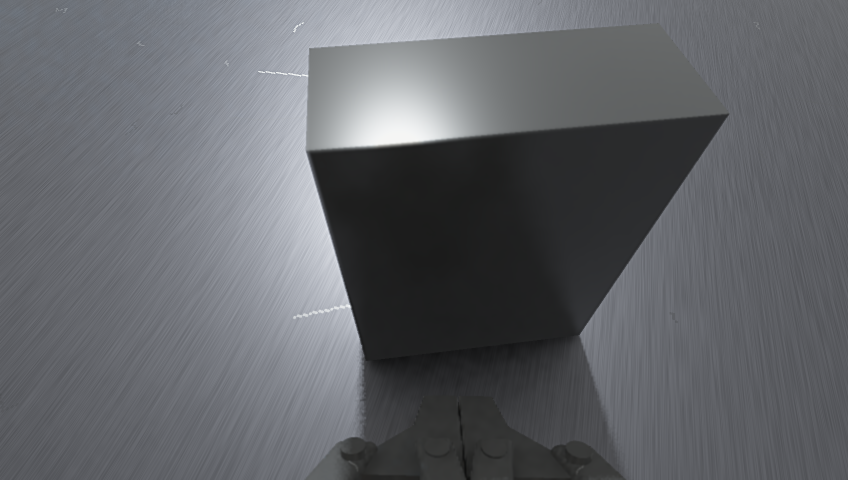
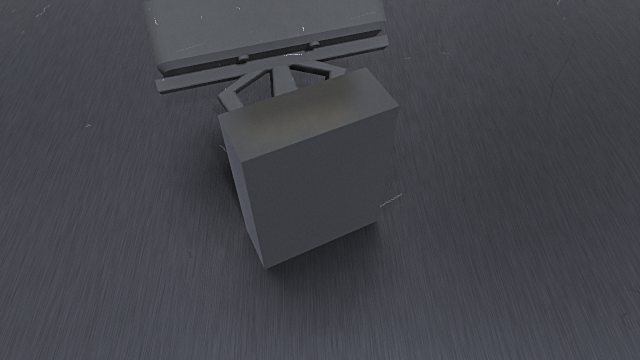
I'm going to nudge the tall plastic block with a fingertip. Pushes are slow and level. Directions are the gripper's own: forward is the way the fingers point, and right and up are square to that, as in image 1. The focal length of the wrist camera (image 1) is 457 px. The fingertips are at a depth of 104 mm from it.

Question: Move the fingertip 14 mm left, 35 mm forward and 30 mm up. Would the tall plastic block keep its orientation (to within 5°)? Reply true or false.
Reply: false
